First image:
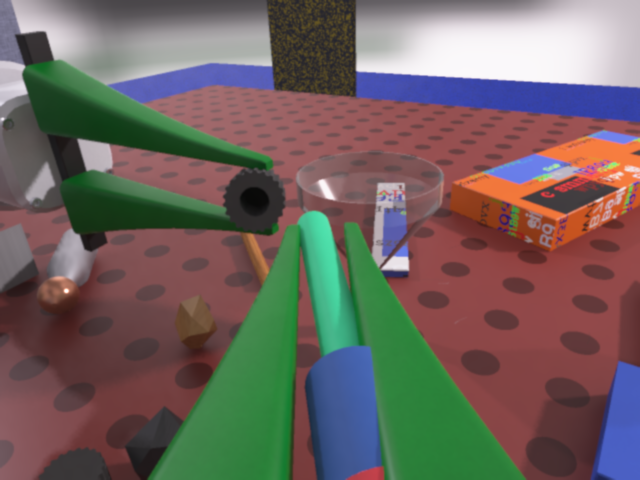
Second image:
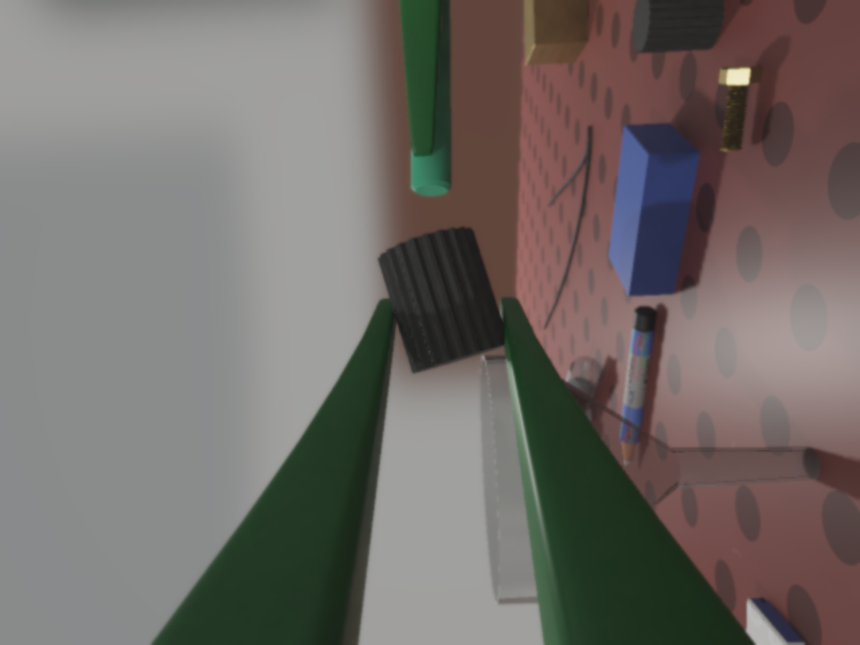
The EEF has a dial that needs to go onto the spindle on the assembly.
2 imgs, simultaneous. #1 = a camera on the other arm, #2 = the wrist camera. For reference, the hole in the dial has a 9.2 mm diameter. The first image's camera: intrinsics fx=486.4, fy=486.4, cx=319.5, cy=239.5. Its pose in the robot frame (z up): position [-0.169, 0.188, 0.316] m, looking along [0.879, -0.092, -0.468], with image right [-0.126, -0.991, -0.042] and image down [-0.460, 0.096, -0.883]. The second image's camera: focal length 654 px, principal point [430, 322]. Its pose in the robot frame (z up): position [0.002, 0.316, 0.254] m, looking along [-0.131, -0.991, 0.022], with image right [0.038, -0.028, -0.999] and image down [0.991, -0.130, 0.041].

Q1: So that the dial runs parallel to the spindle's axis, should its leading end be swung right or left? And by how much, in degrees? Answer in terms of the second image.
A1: 17° right
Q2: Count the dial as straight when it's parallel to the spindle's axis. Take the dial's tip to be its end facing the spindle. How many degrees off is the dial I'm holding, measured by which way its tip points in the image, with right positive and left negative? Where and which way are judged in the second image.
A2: -17°
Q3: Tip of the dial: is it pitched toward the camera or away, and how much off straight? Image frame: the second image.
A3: Toward, 2°
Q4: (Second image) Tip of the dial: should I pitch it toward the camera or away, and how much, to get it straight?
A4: Away, 2°
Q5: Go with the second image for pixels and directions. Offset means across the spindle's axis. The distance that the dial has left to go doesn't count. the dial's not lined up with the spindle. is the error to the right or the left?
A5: to the left
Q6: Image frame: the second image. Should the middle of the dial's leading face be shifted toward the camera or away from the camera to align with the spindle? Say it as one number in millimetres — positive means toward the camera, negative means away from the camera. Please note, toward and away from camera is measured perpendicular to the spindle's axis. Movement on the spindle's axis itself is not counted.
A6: -16
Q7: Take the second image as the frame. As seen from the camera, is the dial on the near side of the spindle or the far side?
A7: near
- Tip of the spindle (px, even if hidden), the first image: [312, 223]
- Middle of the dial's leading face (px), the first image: [254, 201]
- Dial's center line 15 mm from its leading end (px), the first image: [256, 195]
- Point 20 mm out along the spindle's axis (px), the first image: [305, 194]
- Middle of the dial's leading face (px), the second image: [425, 245]
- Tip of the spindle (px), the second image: [431, 190]
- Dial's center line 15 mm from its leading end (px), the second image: [448, 319]
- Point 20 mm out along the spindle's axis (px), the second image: [431, 280]
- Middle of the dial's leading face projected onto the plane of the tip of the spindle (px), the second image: [425, 163]
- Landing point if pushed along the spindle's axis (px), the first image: [254, 226]
